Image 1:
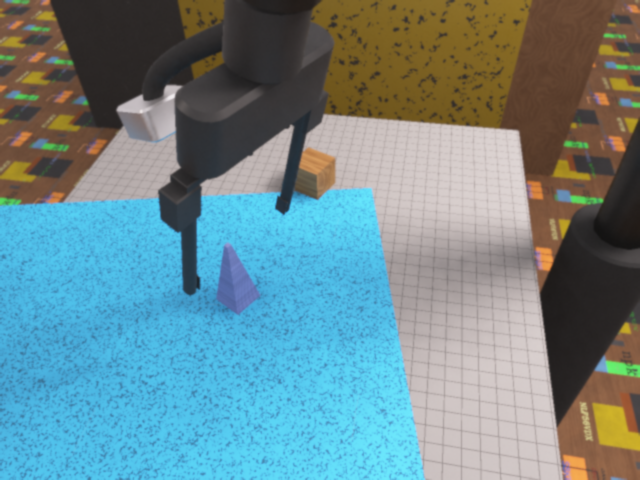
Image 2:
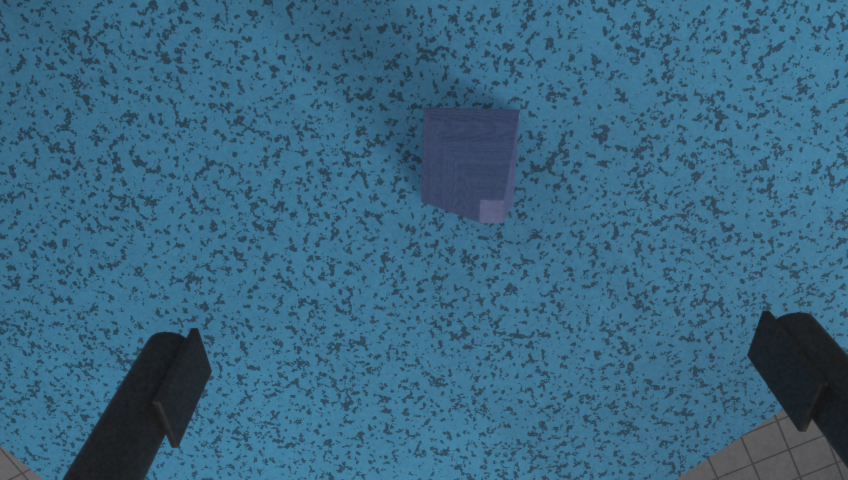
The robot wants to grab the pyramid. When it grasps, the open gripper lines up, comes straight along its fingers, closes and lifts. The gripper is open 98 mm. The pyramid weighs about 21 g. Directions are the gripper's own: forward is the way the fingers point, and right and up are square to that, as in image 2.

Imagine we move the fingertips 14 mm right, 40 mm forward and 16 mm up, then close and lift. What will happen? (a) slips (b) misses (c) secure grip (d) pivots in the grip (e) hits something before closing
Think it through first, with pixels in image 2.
Open fingertips: [309, 172] and [748, 155]
Their height above the table: 48 mm
Way in: clear.
The fingers overlap it by 22 mm from their tips.
Width at the pads: 13 mm
Once gripped, the pads press on it about 10° from head-on.
Weight: about 21 g
Center of mass: [473, 168]
The pads can hold that.
Answer: c

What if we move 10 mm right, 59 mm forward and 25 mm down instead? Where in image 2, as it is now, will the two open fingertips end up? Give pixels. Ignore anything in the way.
[327, 271] and [665, 259]

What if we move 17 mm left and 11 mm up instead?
[90, 304] and [665, 286]

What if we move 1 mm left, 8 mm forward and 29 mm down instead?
[246, 421] and [694, 409]

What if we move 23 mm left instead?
[80, 353] and [622, 336]
